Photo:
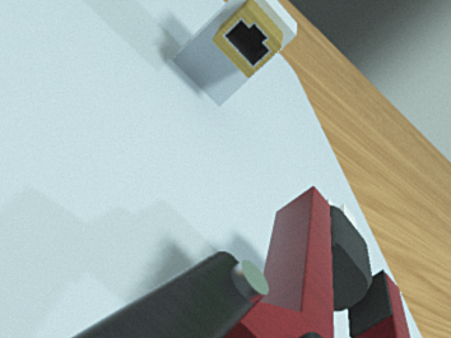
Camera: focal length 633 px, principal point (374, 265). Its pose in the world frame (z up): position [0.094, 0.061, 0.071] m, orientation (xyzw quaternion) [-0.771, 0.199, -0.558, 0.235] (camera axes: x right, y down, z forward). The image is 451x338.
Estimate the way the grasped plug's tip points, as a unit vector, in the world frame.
[0.89, 0.44, -0.10]

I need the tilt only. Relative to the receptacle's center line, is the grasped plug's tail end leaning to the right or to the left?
left

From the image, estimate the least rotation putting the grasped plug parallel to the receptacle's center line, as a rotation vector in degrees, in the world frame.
[4, -5, 10]

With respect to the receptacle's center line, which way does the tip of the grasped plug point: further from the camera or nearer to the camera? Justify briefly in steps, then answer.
If it were straight, the grasped plug would be seen about 27° from end-on
It's seen about 16° from end-on
Its tail end leans 27 - 16 = 11° nearer to the camera, so its tip points further from the camera
Answer: further

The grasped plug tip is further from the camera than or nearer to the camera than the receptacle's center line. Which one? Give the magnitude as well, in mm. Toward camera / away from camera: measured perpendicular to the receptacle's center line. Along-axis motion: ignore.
27.8 mm further

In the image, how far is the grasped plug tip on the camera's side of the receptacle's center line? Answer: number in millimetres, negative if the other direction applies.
-27.8

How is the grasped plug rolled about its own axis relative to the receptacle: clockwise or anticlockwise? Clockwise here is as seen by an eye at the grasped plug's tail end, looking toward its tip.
clockwise

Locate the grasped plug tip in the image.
(332, 223)

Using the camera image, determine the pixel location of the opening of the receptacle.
(247, 43)

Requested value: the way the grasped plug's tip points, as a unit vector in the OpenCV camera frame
[-0.06, -0.33, 0.94]

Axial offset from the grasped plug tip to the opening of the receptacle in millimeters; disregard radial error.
Unclear from nearly end-on: probably 50 to 72 mm. A look from the side would settle it.

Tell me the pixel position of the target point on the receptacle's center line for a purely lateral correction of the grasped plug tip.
(226, 106)

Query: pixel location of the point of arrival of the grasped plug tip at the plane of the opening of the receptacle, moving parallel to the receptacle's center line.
(324, 135)
